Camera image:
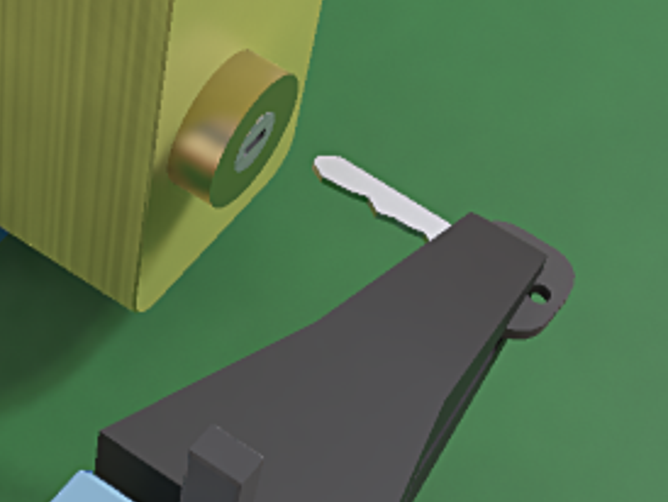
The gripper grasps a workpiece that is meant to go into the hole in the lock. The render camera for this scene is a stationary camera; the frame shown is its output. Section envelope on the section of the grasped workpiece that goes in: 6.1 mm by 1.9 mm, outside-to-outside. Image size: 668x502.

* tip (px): (315,161)
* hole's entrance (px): (254,142)
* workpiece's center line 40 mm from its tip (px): (510,281)
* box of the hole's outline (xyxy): [243, 127, 265, 157]
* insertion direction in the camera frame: [-0.78, -0.52, 0.35]
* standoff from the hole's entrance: 10.7 mm
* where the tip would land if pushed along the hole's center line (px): (265,132)
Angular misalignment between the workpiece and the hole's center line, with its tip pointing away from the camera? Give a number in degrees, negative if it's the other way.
-2
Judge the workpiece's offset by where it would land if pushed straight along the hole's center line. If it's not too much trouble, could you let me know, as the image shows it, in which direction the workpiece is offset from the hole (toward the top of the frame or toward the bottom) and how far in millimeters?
Toward the top of the frame, 2.4 mm
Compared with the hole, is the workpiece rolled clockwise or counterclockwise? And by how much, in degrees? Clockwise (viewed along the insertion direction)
Can't tell exactly from this view: somewhere between 5° clockwise and 28° counterclockwise. A closer look or another angle would help.
